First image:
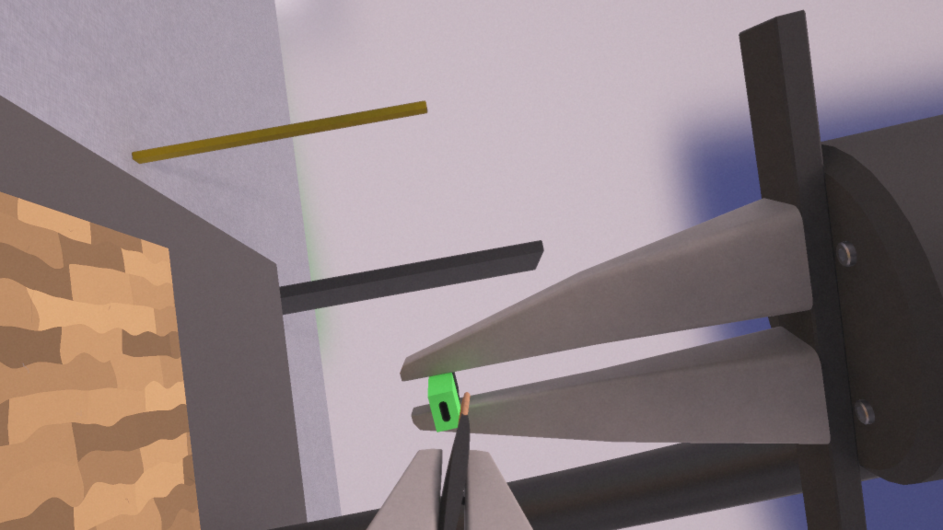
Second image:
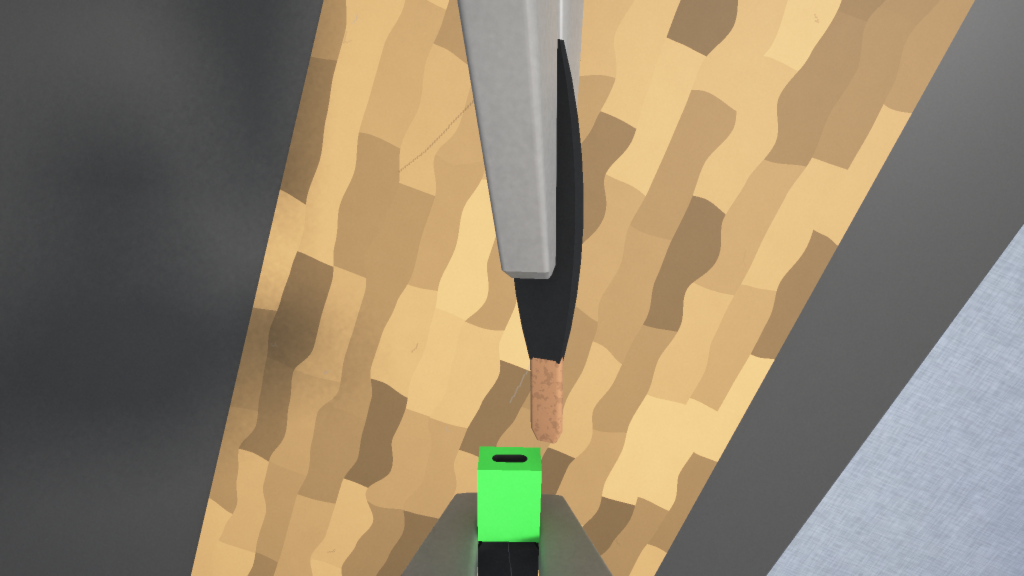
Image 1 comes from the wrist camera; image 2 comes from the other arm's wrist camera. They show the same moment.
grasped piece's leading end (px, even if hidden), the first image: (465, 398)
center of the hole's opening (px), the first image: (444, 411)
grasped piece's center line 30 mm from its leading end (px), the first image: (454, 481)
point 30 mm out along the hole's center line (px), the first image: (446, 484)
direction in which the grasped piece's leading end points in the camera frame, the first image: [0.06, -0.24, 0.97]
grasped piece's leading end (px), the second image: (546, 440)
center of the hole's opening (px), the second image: (509, 458)
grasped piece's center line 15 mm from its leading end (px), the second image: (546, 327)
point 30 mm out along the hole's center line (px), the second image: (512, 249)
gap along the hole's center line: 6.5 mm
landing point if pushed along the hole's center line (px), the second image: (545, 483)
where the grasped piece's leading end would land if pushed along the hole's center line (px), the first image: (464, 386)
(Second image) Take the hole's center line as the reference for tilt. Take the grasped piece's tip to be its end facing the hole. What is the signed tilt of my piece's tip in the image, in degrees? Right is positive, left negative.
2°
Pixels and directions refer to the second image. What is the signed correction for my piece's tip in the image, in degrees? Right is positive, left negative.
-2°
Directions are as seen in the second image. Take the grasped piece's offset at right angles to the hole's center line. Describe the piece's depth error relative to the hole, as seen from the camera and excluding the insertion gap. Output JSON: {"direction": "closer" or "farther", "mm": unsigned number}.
{"direction": "closer", "mm": 5.4}
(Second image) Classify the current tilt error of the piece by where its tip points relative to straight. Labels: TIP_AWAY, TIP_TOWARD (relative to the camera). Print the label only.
TIP_TOWARD
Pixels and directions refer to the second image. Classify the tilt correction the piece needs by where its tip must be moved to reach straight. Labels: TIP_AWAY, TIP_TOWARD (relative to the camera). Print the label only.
TIP_AWAY
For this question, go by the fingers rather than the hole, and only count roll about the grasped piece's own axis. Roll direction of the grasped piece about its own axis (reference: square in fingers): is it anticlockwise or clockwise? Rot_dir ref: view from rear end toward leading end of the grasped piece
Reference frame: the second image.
clockwise
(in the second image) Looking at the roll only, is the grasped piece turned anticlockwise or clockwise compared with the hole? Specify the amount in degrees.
clockwise, 27 degrees
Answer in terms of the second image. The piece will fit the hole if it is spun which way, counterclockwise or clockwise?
counterclockwise
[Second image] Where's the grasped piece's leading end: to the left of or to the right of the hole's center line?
right
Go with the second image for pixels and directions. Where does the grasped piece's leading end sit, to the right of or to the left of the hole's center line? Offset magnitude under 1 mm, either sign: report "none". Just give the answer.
right
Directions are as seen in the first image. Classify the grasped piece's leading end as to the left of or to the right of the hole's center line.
right
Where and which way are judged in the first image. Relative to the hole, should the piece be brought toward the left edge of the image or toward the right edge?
It should be brought toward the left edge.
